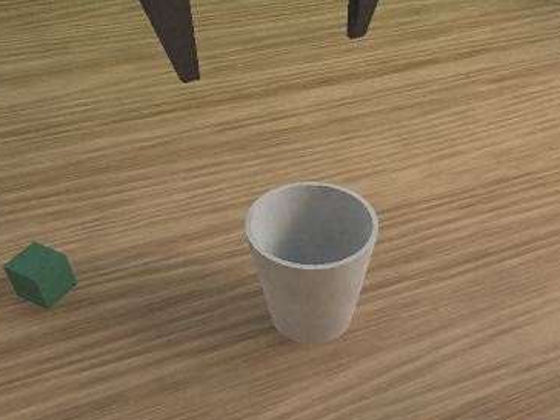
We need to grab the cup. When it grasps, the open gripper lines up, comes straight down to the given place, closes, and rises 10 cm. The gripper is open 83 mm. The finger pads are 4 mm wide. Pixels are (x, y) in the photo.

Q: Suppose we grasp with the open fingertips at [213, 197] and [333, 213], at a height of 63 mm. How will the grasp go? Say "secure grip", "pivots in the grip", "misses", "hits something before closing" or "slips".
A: hits something before closing
